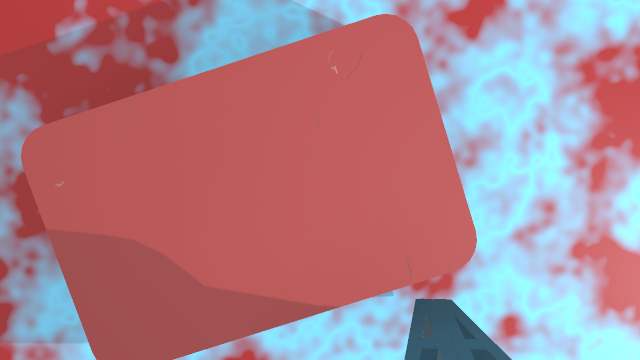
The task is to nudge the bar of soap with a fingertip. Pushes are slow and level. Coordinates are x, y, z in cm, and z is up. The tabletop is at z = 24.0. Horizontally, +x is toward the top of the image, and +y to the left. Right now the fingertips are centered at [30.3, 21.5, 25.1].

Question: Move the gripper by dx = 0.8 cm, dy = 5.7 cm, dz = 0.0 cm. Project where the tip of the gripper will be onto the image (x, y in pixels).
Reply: [217, 282]

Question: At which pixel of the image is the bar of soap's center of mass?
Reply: [258, 192]

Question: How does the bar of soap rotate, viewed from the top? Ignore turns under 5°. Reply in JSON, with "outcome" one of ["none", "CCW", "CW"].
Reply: {"outcome": "CW"}

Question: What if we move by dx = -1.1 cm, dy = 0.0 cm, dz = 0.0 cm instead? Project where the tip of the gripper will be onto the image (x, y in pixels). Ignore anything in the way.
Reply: [431, 350]
